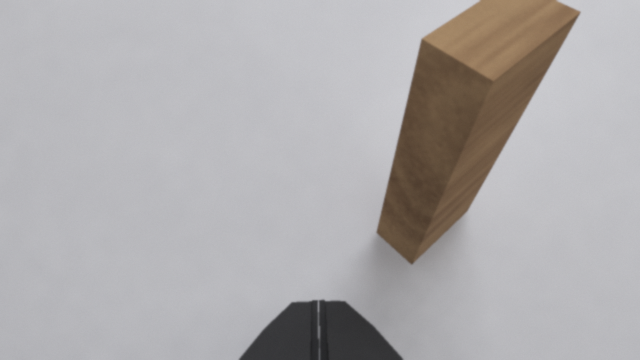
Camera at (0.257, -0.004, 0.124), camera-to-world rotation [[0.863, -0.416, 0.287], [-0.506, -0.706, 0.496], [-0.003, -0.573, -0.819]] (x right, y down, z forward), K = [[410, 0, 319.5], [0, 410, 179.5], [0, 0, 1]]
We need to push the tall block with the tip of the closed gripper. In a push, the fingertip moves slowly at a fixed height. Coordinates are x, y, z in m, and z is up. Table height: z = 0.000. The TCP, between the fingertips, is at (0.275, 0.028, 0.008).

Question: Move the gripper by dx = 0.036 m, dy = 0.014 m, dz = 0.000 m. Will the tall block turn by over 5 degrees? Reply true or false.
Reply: true
